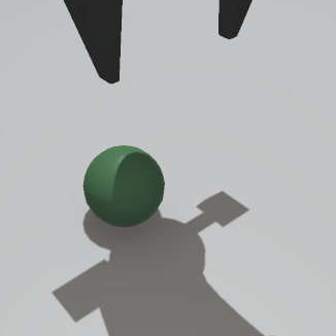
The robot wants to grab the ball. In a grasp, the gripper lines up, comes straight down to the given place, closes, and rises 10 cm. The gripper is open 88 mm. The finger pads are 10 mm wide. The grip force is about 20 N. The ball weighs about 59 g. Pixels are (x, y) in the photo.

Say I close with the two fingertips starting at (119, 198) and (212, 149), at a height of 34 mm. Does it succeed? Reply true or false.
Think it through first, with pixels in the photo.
Way in: a finger hits the ball at (114, 174).
Answer: false
